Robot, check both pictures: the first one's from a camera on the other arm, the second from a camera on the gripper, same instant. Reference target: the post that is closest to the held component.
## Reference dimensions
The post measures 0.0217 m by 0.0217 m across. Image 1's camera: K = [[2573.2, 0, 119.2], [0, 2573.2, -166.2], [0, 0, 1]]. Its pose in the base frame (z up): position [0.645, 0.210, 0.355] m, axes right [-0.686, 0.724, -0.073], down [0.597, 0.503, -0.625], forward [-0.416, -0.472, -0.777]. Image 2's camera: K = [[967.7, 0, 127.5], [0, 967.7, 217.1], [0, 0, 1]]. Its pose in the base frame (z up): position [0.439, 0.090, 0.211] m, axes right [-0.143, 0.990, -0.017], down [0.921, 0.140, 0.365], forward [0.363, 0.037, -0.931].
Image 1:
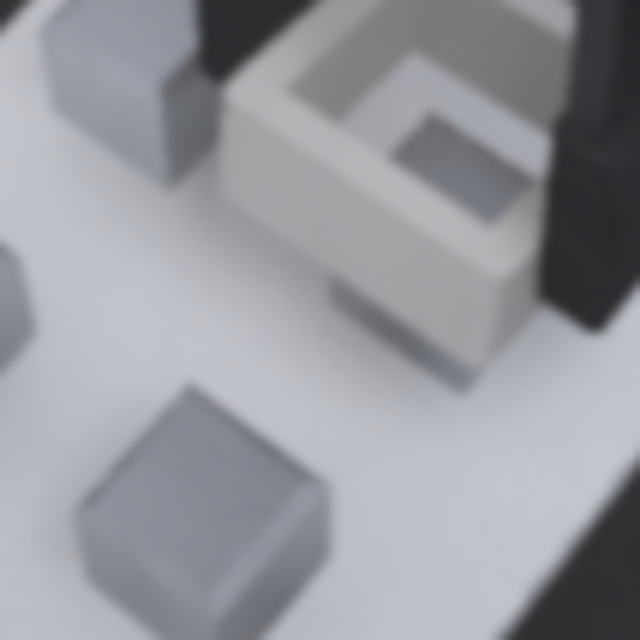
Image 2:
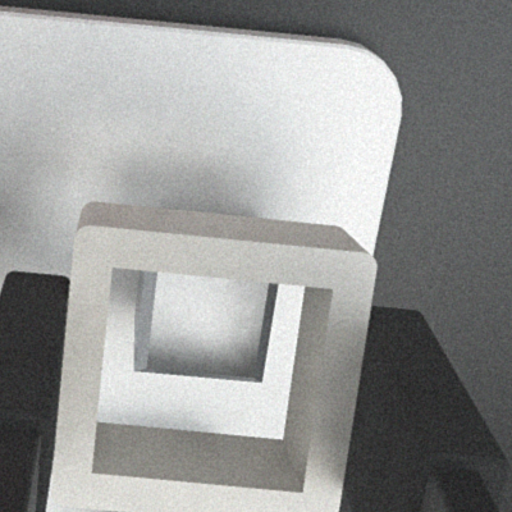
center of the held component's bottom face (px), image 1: [440, 180]
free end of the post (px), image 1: [448, 204]
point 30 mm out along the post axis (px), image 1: [455, 72]
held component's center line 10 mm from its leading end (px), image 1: [450, 128]
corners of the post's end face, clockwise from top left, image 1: [433, 120], [548, 194], [464, 292], [349, 215]
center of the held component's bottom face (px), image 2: [200, 341]
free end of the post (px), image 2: [206, 325]
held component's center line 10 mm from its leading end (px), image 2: [205, 363]
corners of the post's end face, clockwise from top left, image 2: [157, 270], [269, 281], [253, 377], [146, 368]
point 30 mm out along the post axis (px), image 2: [220, 431]
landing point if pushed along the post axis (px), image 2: [198, 326]
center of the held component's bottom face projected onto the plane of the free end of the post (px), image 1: [439, 200]
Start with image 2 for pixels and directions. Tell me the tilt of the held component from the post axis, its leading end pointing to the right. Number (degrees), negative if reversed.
-2
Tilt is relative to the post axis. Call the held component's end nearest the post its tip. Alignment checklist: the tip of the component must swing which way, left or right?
right
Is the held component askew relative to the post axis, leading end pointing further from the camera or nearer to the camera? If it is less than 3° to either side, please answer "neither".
further
